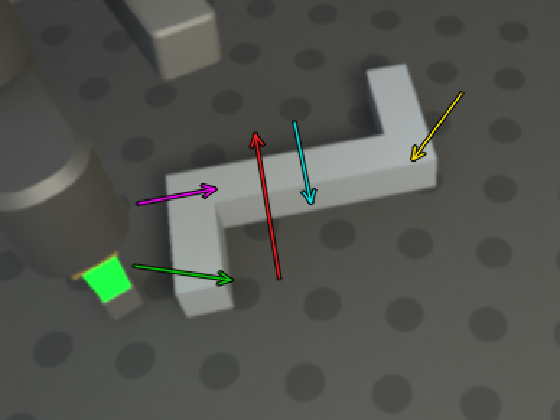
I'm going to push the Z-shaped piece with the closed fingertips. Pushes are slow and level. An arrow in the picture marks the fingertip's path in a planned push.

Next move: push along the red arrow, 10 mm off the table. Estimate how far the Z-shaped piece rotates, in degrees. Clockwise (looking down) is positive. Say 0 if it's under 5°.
37
